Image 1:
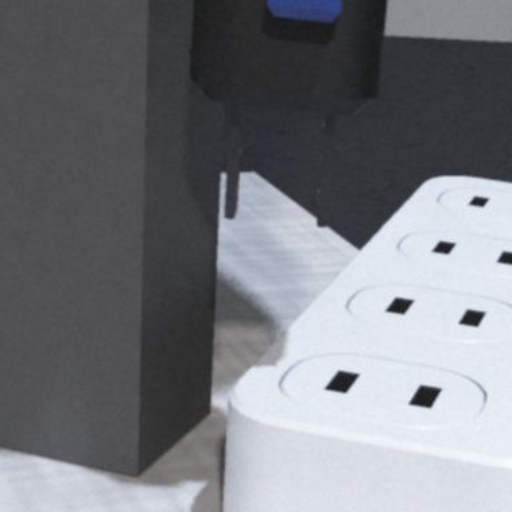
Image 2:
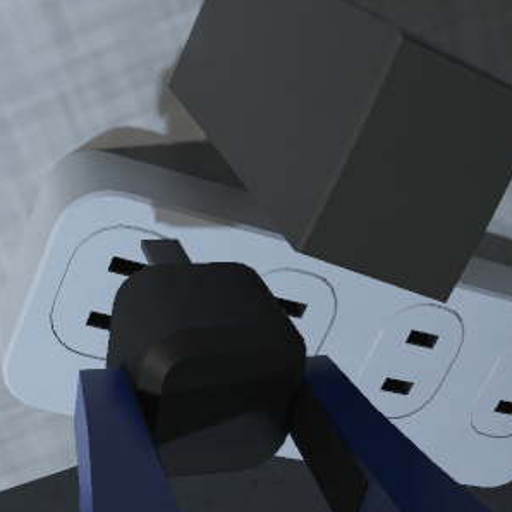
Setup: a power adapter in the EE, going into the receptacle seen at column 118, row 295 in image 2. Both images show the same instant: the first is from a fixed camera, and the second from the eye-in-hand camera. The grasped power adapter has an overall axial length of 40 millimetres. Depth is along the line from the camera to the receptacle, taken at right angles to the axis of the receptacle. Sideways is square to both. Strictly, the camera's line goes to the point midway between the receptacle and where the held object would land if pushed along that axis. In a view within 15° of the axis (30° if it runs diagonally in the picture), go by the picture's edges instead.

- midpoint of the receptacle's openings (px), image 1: (383, 389)
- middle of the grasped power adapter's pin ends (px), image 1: (276, 218)
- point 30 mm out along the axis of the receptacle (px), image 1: (402, 192)
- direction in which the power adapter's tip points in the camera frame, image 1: [-0.12, 0.93, 0.35]
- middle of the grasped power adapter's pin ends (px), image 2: (154, 276)
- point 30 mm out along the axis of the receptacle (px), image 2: (146, 379)
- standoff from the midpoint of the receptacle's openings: 24.5 mm
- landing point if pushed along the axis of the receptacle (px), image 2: (128, 217)
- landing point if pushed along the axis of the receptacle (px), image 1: (267, 379)
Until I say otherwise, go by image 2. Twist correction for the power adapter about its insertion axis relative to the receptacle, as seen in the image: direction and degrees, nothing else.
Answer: clockwise 15°
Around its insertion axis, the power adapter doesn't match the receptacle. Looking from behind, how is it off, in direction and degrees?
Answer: Counter-clockwise by 15°
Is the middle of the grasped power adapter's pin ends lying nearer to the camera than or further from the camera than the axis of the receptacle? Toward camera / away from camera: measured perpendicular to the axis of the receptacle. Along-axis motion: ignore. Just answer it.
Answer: nearer
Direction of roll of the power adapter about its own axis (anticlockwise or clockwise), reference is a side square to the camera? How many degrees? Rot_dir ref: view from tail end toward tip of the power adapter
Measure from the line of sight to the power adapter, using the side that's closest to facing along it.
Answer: 30° clockwise
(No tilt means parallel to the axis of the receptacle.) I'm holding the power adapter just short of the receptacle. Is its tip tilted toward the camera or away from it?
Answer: Toward the camera.
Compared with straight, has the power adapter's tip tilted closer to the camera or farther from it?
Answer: Closer to the camera.
